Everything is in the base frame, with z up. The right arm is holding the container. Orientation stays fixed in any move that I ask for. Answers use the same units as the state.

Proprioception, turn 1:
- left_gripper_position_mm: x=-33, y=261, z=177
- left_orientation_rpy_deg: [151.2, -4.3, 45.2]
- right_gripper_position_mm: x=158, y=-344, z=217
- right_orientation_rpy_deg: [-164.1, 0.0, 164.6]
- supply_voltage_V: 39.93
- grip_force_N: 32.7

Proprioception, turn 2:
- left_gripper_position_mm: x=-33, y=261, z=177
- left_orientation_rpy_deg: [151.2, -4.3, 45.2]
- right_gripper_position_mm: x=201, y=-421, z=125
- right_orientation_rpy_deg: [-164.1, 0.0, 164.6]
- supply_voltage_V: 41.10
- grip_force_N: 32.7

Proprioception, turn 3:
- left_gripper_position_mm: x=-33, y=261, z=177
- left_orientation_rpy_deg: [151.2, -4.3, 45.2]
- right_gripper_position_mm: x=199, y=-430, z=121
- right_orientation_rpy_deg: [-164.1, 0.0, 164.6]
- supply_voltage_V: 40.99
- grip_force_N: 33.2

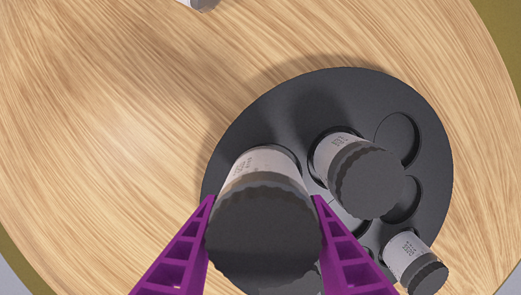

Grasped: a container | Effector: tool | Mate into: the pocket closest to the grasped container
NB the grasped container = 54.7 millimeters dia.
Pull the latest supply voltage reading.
40.99 V

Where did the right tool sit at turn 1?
x=158, y=-344, z=217

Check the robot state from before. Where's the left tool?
x=-33, y=261, z=177

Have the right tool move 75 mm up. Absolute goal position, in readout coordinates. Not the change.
x=199, y=-430, z=196
